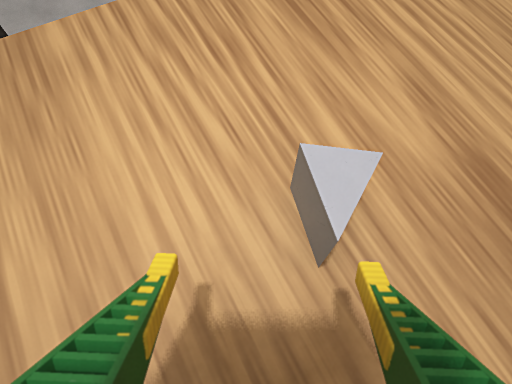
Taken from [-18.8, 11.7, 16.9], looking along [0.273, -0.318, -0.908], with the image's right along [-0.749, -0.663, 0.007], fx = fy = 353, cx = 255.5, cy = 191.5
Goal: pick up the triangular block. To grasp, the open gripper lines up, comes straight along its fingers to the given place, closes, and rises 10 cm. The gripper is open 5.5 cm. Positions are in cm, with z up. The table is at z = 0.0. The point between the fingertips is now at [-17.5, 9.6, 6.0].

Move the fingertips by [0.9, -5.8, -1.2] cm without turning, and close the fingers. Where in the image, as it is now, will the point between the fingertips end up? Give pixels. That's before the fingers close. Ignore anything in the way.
[344, 152]

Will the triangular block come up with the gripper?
No.
